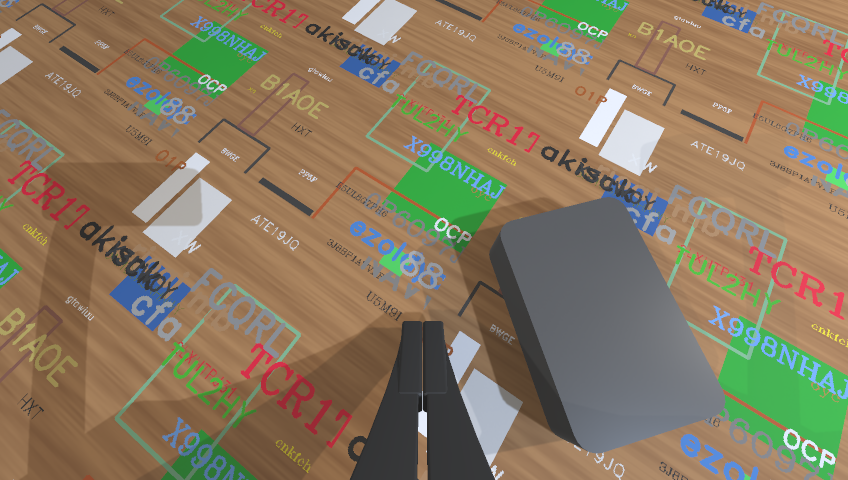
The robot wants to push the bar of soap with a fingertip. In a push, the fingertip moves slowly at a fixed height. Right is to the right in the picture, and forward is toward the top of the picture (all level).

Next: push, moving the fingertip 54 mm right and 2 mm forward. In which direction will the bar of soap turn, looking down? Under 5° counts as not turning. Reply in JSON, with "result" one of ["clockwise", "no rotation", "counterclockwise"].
{"result": "no rotation"}
